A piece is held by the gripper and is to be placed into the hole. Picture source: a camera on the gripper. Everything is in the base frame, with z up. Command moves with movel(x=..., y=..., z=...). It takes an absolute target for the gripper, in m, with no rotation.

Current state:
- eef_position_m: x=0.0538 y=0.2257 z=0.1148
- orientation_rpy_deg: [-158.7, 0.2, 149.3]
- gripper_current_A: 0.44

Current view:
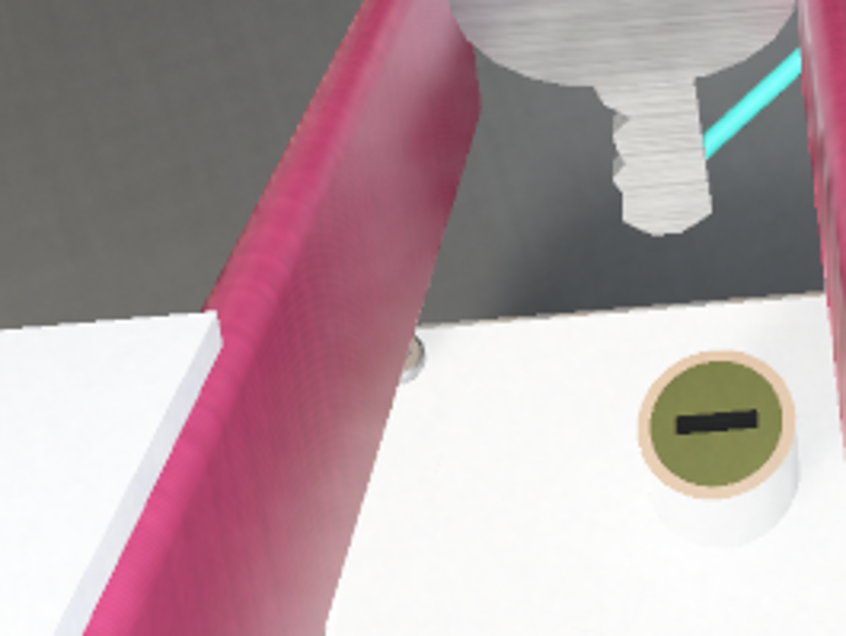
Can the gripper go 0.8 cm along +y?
movel(x=0.0538, y=0.2337, z=0.1148)
